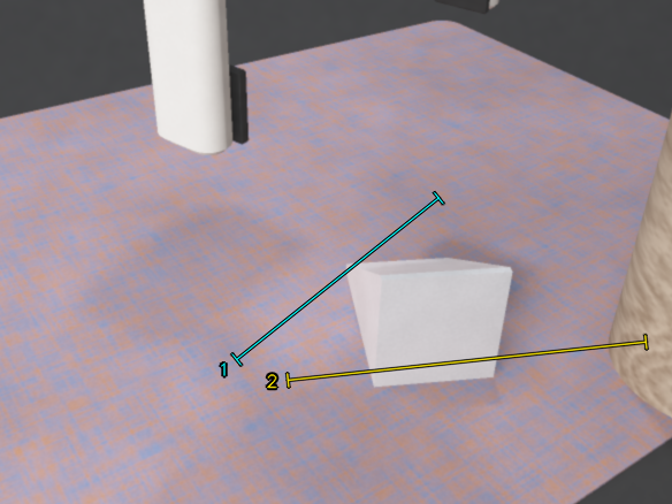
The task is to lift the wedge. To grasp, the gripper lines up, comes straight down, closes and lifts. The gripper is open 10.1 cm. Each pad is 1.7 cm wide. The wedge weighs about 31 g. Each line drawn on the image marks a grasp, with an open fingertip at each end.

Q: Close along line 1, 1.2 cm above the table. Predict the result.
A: It slips out of the fingers as they lift.
